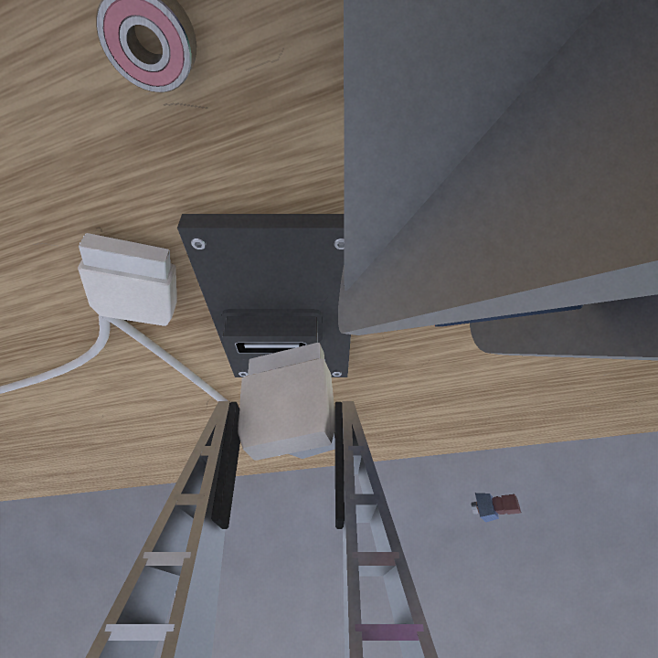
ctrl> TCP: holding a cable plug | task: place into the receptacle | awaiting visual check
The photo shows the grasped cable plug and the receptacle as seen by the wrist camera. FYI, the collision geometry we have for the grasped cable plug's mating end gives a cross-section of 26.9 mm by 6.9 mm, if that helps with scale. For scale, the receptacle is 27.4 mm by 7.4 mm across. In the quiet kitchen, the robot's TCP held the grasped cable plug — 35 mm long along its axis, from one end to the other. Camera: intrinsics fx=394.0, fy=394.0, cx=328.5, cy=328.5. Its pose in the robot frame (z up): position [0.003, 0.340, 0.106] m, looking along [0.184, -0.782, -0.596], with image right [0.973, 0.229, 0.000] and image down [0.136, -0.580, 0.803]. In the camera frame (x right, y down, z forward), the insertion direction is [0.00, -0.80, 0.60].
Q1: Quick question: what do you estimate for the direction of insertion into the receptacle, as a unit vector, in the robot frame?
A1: [0.00, 0.00, -1.00]
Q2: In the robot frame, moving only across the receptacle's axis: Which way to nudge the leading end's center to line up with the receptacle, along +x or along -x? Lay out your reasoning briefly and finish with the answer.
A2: Move right ≈ -5.9 mm, along [1.00, 0.08, 0.00]
Move farther from the camera ≈ 9.5 mm, along [0.08, -1.00, 0.00]
x: -5.9 × 1.0 + 9.5 × 0.08 = -5.1 mm
Final answer: -x
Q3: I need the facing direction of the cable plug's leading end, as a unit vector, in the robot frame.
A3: [-0.05, -0.12, -0.99]
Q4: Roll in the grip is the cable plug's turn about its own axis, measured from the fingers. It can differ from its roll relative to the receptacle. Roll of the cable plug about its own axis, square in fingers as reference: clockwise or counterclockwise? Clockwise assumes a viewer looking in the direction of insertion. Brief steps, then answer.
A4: Across its leading end, its midline runs from (252, 364) to (321, 347)
Square in the fingers, that would run from (249, 358) to (323, 353)
So it's rolled about 15° counterclockwise
Final answer: Counterclockwise
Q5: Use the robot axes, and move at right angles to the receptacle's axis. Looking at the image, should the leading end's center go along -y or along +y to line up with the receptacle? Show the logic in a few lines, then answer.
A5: Move right ≈ -5.9 mm, along [1.00, 0.08, 0.00]
Move farther from the camera ≈ 9.5 mm, along [0.08, -1.00, 0.00]
y: -5.9 × 0.08 + 9.5 × -1.0 = -10.0 mm
Final answer: -y
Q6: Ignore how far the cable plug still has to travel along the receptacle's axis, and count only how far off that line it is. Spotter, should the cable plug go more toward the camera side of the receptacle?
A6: No
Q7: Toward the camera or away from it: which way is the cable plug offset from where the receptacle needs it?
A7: Toward
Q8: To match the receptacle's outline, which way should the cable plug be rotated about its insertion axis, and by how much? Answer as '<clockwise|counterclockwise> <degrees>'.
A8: clockwise 15
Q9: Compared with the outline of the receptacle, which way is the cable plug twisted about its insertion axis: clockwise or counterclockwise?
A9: It's twisted counterclockwise.
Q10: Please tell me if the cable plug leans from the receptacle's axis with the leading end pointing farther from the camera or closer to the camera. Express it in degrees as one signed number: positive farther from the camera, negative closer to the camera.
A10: 7
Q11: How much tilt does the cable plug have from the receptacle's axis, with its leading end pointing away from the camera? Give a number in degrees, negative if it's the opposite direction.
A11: 7
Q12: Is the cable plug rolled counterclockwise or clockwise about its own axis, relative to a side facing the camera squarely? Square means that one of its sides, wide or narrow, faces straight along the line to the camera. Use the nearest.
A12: Counterclockwise
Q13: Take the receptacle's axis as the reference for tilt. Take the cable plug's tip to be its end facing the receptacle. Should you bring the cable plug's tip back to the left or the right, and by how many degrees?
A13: The right, 4°
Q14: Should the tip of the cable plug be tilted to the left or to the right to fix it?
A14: The tip should be tilted to the right.
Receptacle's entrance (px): (271, 348)
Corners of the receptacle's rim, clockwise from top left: (235, 342), (305, 342), (306, 353), (238, 353)
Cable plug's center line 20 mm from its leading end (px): (287, 402)
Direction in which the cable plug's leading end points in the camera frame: [-0.08, -0.73, 0.68]
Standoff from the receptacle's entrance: 9.2 mm
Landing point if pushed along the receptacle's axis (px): (288, 335)
